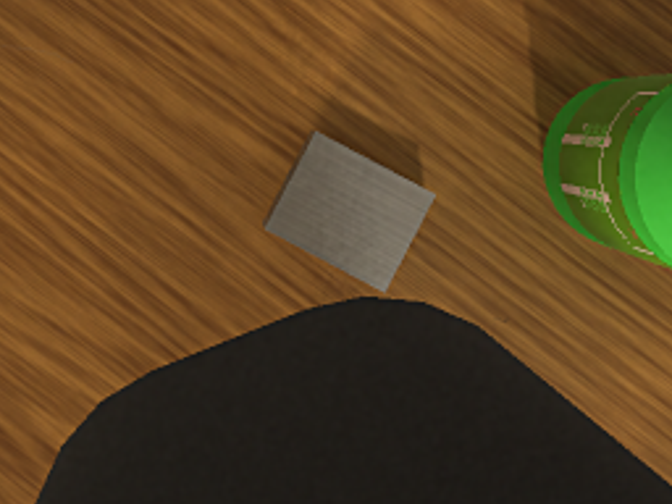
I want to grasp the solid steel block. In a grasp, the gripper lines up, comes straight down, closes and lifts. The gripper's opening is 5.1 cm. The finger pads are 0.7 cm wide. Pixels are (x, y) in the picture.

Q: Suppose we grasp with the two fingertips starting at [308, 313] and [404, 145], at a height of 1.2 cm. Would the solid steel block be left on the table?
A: No.
